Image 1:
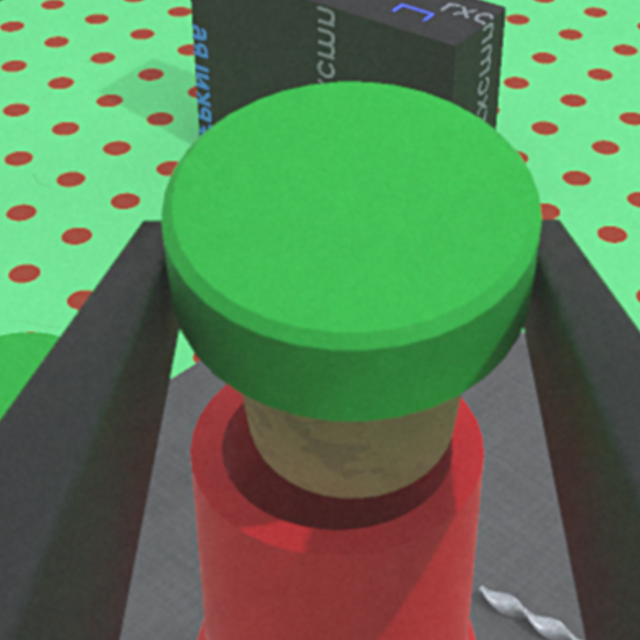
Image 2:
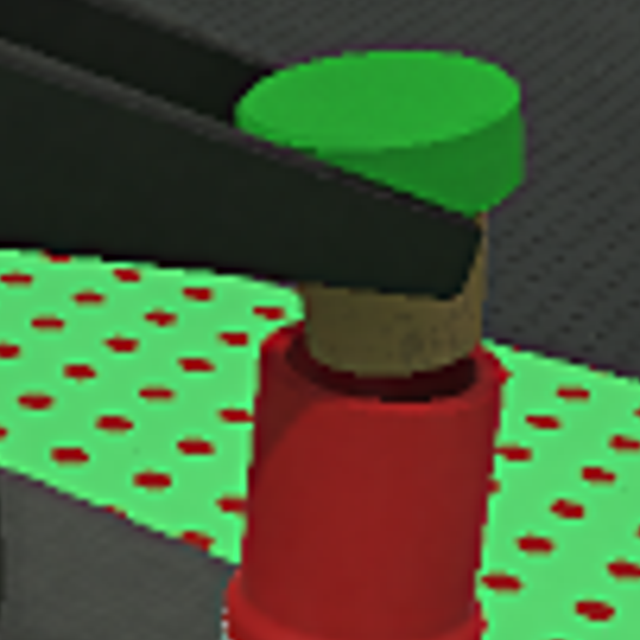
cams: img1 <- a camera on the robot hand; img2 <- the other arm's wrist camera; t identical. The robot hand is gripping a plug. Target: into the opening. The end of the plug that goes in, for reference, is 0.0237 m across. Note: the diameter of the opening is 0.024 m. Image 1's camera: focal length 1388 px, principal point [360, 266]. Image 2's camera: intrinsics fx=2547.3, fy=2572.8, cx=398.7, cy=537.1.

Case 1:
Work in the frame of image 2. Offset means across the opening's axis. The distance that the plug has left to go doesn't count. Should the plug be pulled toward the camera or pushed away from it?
pushed
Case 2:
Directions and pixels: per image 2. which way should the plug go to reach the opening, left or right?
left
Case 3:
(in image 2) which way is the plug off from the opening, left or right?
right
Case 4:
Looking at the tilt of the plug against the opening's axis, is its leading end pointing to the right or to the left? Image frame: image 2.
Right
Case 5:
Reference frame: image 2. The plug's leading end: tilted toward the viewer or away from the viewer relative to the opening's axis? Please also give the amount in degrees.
2 degrees away
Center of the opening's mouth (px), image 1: [337, 443]
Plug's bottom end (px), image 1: [352, 411]
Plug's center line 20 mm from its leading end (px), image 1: [351, 279]
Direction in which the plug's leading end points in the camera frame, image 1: [0.00, 0.68, 0.73]
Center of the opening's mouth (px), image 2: [382, 362]
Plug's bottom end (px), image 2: [394, 338]
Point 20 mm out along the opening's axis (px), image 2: [400, 206]
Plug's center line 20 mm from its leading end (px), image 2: [383, 180]
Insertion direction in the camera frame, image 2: [-0.11, 0.89, 0.45]
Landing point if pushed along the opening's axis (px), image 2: [391, 367]
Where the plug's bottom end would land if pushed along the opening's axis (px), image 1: [351, 438]
